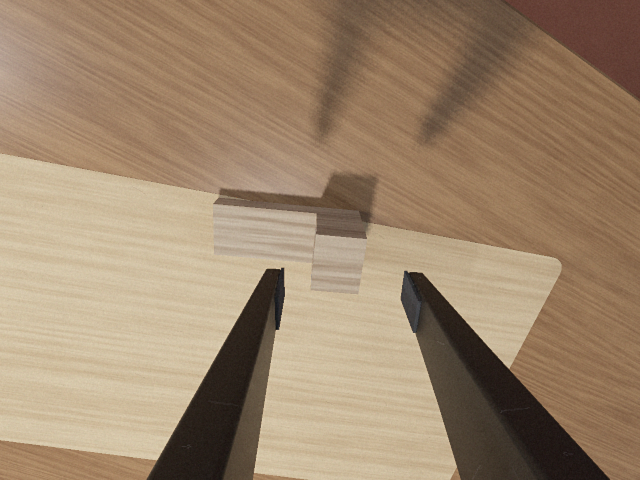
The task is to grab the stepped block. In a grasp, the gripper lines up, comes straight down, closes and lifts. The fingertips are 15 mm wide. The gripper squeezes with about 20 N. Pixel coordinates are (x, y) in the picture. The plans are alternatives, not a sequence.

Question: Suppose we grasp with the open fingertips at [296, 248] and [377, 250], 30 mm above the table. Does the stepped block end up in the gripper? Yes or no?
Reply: Yes

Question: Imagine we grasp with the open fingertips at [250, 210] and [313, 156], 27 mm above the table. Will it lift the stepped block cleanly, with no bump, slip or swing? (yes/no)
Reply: no

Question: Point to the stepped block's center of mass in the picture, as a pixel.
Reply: [307, 240]

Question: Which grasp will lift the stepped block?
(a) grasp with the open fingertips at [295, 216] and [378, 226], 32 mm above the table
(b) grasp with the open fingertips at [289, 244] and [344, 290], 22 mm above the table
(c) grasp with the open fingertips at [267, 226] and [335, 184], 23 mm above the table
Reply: (a)

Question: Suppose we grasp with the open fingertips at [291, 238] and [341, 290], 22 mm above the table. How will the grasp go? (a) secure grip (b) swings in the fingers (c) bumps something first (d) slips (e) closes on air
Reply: d

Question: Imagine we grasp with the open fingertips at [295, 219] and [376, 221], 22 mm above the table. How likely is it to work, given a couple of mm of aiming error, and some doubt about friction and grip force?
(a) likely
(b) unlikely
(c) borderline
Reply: a

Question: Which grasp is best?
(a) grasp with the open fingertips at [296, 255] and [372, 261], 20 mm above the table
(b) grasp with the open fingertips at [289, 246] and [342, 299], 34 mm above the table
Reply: (a)

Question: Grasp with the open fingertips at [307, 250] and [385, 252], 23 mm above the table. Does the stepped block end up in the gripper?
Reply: Yes

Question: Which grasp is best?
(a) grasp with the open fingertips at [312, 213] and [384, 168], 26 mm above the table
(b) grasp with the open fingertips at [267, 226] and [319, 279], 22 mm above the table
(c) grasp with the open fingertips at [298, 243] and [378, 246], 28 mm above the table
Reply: (c)
